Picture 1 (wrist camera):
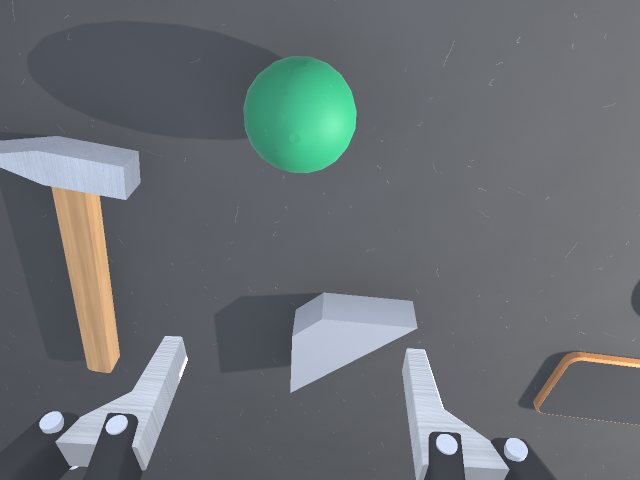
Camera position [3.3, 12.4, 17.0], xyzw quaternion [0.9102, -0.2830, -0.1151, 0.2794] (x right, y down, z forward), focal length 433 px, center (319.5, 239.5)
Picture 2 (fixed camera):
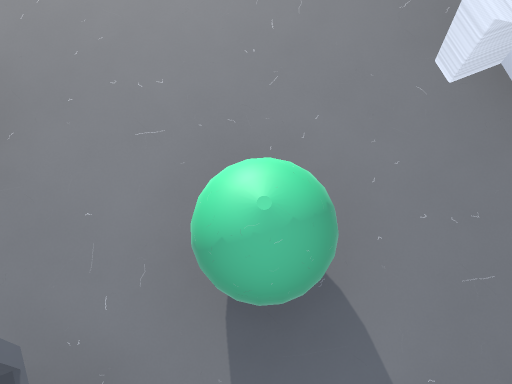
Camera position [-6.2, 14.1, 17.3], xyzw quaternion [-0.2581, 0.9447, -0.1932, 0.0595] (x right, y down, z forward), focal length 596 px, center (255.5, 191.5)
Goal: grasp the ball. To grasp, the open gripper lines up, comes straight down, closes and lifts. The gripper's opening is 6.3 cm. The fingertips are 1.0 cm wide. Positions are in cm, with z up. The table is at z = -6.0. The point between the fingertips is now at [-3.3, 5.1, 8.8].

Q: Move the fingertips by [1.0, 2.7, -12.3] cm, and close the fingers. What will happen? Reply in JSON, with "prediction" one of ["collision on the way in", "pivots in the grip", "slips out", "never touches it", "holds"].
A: {"prediction": "holds"}

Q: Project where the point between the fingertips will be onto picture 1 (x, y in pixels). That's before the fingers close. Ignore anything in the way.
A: [301, 114]

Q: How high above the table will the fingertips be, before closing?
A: 2.5 cm

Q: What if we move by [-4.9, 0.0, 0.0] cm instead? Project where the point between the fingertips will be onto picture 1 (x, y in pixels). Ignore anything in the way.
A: [175, 407]

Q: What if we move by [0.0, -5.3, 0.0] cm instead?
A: [387, 442]

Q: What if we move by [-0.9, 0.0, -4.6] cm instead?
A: [287, 267]

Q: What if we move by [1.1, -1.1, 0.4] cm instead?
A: [347, 373]

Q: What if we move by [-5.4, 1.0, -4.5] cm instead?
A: [185, 299]

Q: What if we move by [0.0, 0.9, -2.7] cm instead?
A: [284, 272]

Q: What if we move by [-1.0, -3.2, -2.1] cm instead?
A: [330, 367]
